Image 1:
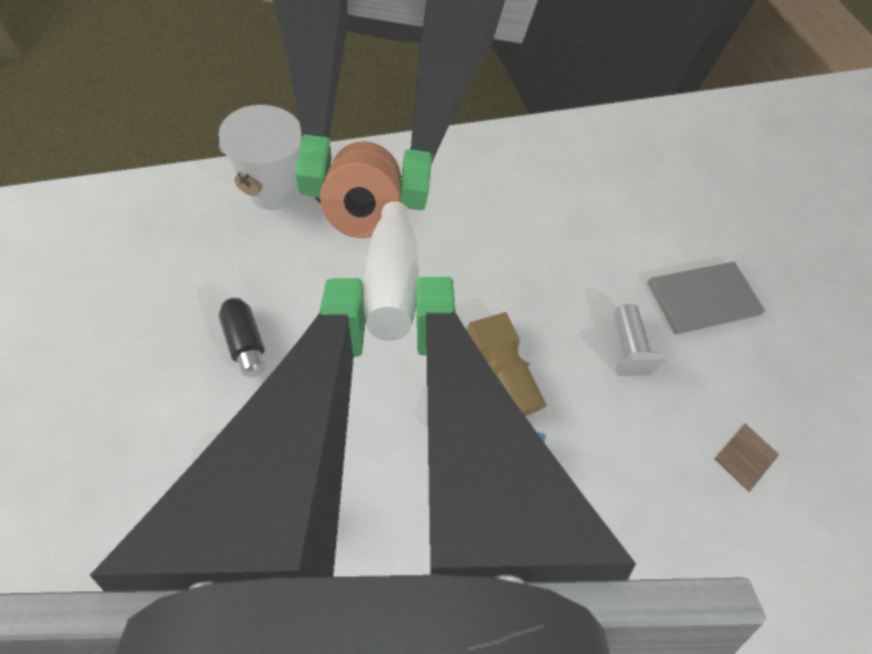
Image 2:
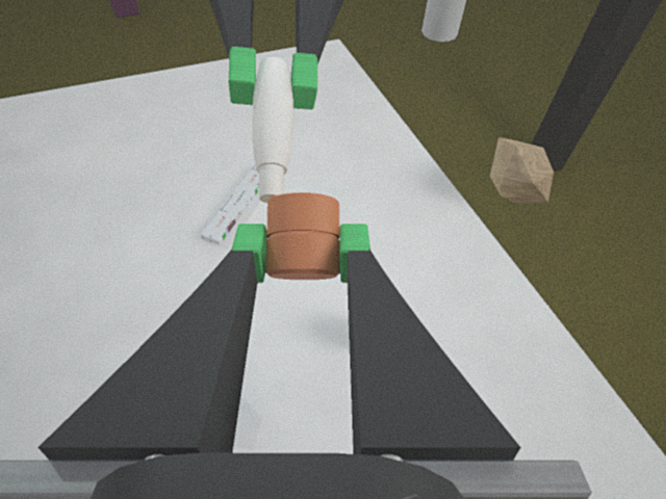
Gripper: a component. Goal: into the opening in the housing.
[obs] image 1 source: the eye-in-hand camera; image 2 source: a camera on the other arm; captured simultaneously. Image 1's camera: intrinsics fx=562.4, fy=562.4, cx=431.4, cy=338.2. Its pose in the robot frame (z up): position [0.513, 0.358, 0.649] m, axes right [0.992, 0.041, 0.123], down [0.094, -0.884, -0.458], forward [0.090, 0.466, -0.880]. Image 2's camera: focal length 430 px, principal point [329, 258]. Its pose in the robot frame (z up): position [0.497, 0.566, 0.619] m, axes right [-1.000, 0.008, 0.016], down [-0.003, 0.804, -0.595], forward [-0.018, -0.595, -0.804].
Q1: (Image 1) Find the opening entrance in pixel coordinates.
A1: [359, 202]
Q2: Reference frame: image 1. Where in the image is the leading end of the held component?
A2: [395, 213]
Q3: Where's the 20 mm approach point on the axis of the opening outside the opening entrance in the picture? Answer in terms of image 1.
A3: [353, 230]
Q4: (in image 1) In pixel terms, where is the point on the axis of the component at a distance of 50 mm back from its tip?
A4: [388, 322]
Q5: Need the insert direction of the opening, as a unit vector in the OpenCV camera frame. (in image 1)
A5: [-0.02, -0.57, 0.82]
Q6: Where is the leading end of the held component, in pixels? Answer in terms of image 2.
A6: [271, 199]
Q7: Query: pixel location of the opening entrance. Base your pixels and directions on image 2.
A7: [303, 202]
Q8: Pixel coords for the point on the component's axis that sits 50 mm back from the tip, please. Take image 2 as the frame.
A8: [273, 69]
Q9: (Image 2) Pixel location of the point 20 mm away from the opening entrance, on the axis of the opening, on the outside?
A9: [304, 143]
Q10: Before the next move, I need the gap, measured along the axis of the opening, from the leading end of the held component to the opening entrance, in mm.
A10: 1.5 mm
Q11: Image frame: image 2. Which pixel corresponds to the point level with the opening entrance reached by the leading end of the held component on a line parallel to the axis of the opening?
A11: [270, 203]
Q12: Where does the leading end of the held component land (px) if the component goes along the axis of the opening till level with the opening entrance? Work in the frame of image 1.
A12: [395, 211]
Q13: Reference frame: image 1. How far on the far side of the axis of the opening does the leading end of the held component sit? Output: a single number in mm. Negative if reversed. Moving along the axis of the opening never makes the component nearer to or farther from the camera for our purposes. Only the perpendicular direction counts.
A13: 0.6
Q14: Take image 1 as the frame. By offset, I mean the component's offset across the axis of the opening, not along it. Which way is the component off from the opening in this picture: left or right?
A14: right
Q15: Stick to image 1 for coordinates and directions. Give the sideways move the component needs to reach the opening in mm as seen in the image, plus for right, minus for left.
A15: -10.7 mm
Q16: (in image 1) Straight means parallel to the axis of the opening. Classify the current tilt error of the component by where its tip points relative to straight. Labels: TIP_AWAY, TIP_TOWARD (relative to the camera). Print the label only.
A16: TIP_TOWARD
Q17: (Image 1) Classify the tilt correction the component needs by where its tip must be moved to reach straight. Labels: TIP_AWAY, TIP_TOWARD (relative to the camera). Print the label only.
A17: TIP_AWAY
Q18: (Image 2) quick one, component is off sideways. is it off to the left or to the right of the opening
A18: to the left
